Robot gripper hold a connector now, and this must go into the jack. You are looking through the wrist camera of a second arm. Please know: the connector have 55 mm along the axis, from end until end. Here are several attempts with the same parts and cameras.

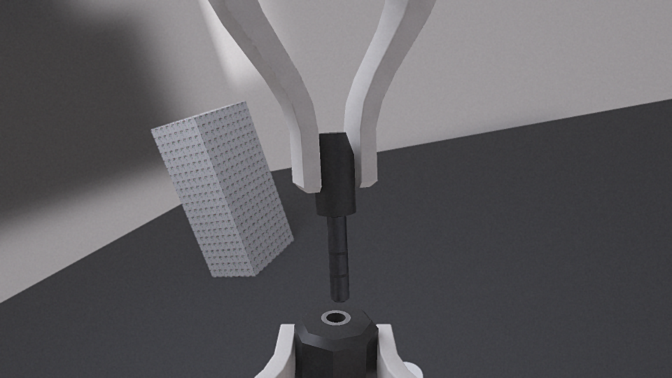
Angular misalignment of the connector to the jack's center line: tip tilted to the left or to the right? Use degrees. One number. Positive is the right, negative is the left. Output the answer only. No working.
3
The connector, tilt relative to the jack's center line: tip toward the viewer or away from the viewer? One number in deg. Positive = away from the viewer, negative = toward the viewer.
-2
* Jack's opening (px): (335, 317)
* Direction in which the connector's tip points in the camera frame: [0.05, 0.98, 0.18]

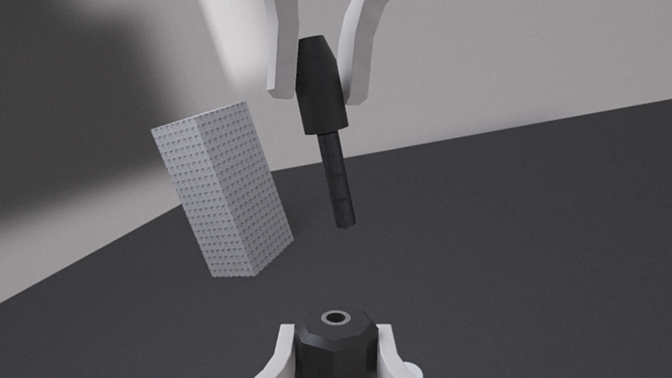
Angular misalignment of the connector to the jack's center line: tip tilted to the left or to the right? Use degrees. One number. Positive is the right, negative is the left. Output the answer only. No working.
11
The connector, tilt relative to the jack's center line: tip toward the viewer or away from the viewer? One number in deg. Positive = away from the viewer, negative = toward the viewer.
4
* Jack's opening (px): (335, 317)
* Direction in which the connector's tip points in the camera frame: [0.19, 0.94, 0.26]

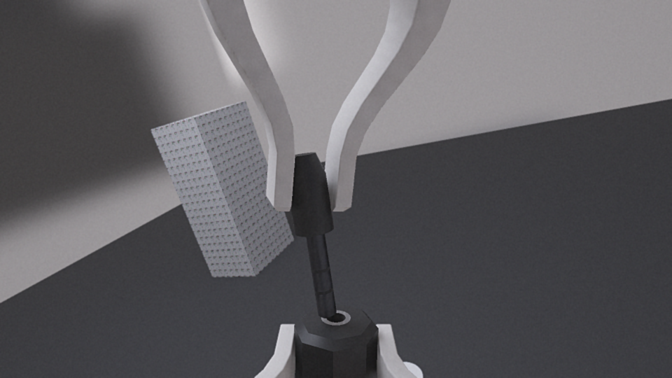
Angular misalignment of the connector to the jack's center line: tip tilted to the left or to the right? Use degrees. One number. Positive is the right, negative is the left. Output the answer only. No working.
8
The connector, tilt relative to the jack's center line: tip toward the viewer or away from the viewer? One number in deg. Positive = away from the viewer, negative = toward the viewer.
-2
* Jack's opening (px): (335, 317)
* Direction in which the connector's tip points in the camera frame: [0.14, 0.97, 0.18]

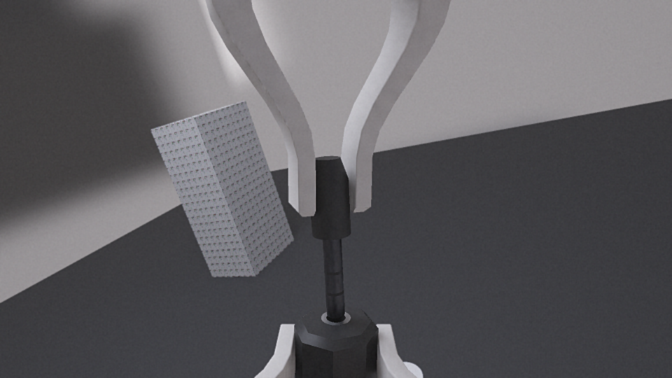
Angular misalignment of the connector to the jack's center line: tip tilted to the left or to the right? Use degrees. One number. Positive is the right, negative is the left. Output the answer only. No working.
3
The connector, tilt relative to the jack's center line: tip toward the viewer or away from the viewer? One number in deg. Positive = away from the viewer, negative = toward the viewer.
1
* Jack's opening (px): (335, 317)
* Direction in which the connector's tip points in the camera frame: [0.05, 0.97, 0.22]

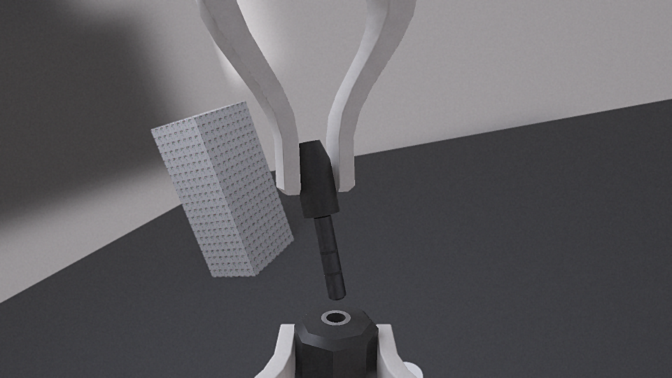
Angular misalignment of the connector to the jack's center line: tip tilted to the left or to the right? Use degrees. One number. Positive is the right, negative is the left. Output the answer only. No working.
11
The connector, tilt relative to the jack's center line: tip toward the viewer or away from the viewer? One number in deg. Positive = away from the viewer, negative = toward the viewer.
-8
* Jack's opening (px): (335, 317)
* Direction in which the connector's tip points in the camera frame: [0.19, 0.98, 0.06]

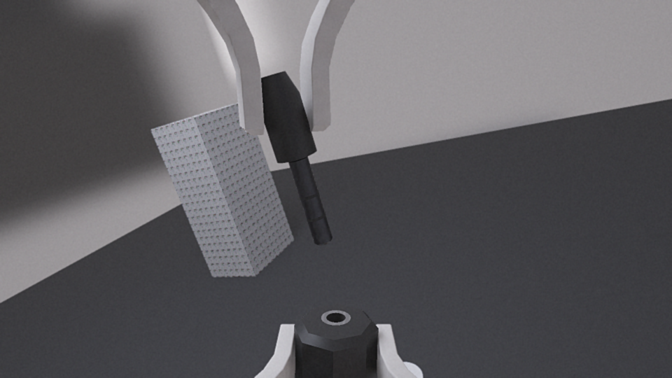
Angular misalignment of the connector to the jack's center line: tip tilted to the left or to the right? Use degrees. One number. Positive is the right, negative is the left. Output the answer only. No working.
16
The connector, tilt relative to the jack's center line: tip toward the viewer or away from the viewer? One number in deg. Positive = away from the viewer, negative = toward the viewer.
5
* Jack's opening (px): (335, 317)
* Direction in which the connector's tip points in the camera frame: [0.27, 0.92, 0.28]

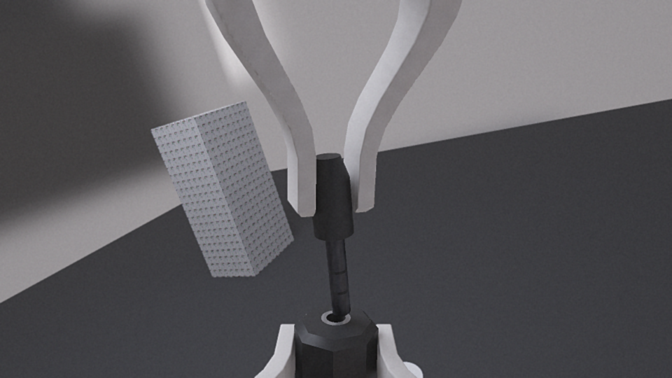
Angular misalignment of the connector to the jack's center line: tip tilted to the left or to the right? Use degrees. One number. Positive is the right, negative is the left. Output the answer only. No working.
5
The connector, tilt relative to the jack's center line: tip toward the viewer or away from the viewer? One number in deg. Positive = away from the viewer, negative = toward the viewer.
6
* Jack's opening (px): (335, 317)
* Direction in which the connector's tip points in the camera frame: [0.09, 0.95, 0.30]

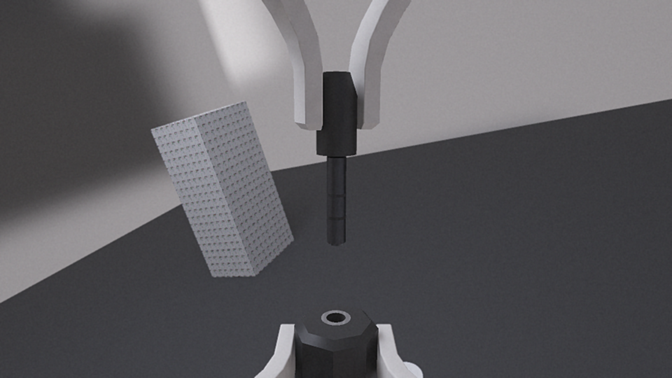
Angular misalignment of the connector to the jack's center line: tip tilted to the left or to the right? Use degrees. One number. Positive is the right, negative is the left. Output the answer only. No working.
0
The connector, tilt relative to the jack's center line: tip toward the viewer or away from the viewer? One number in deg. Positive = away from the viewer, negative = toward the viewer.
0
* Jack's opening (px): (335, 317)
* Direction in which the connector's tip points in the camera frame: [0.00, 0.98, 0.20]
